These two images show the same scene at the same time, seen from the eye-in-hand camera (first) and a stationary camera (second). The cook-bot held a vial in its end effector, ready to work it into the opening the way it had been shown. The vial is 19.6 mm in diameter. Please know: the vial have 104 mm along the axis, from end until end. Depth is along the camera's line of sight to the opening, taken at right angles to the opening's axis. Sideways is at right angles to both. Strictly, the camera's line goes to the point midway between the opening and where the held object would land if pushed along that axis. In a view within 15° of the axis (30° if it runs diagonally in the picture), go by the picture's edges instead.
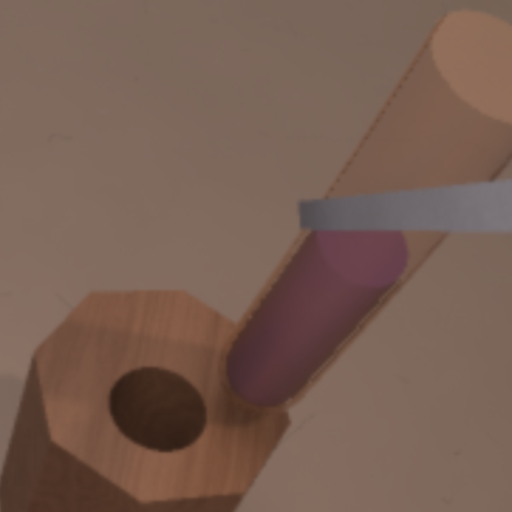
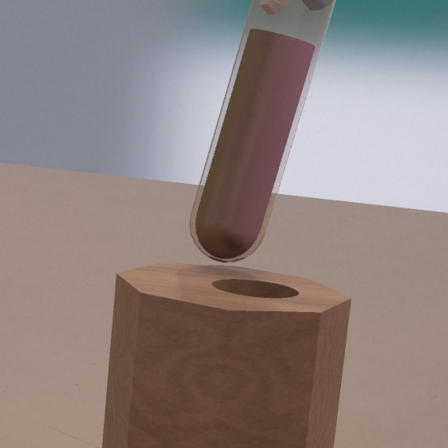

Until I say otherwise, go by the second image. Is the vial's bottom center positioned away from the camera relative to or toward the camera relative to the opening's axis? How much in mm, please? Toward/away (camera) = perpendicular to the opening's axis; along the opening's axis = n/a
18.0 mm away
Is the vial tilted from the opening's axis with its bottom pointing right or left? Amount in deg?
11° left
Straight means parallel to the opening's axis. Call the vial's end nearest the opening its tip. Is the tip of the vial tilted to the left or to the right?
The tip is tilted to the left.
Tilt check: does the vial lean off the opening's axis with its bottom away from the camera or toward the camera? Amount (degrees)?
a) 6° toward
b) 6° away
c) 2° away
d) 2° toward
d
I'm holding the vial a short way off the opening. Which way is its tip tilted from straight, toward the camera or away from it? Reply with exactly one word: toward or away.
toward
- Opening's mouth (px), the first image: (158,408)
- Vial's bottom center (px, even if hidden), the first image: (251,385)
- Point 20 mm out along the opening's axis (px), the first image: (184,350)
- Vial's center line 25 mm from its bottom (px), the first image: (293,332)
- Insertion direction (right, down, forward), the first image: [-0.20, 0.68, 0.71]
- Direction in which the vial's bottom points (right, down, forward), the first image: [-0.20, 0.53, 0.83]
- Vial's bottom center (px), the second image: (217,260)
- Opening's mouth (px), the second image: (255,288)
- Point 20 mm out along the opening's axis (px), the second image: (263,204)
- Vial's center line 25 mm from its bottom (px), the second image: (244,165)
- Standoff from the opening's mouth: 2.8 mm
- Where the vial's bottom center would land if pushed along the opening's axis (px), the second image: (216,270)
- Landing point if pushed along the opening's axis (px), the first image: (246,393)
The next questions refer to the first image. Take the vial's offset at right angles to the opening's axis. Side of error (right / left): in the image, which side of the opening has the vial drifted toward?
Right
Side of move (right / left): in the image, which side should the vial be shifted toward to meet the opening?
Left
